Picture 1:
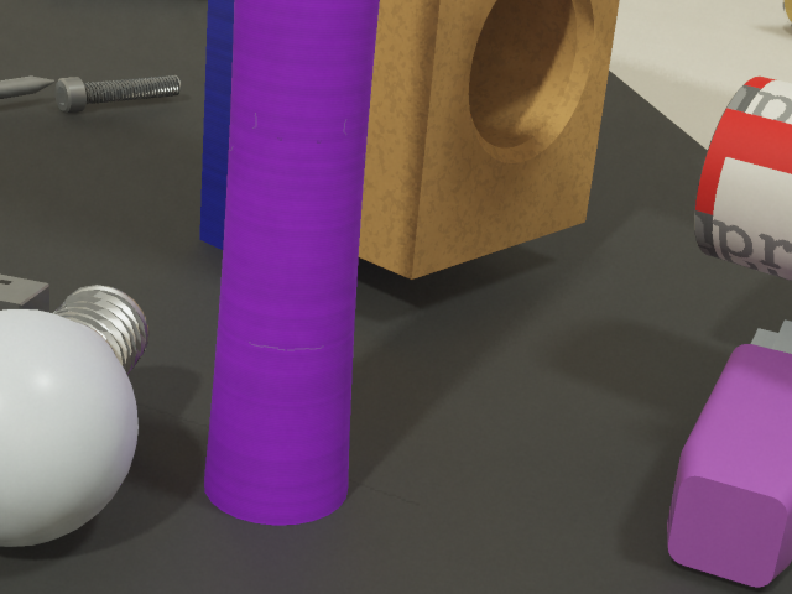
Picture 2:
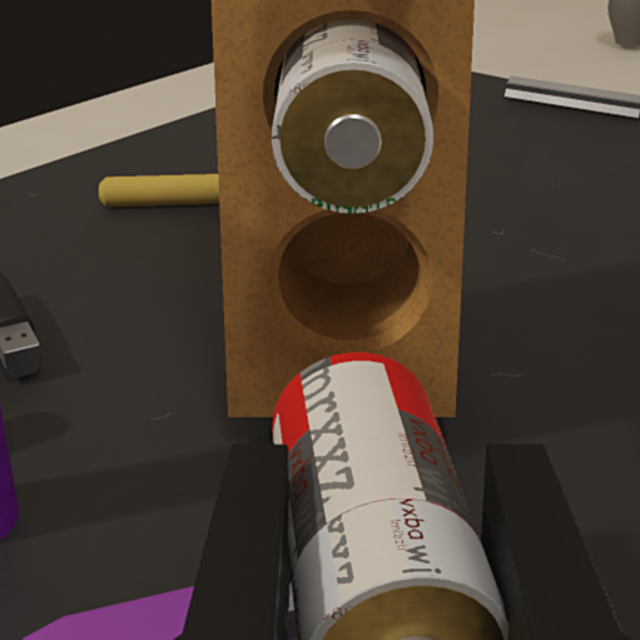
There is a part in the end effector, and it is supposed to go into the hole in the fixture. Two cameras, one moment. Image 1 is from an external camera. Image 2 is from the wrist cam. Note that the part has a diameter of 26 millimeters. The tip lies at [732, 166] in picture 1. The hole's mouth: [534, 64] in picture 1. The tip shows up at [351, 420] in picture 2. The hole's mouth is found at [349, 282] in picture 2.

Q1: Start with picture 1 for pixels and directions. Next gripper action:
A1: Tilt the part's rear end 7 degrees to the near side, pivoting on its tip. Shift the part 6.3 mm toward the top of the picture and 1.6 mm to the near side. Then push it straight in.
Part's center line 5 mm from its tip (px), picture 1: [766, 175]
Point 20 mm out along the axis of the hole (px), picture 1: [642, 94]
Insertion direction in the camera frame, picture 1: [-0.73, -0.32, 0.60]
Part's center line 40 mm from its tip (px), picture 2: [395, 601]
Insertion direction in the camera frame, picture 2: [0.00, -0.35, 0.94]
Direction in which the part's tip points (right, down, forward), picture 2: [-0.12, -0.36, 0.92]
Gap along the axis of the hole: 36.4 mm
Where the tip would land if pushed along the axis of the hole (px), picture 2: [348, 312]
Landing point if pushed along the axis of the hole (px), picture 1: [528, 105]
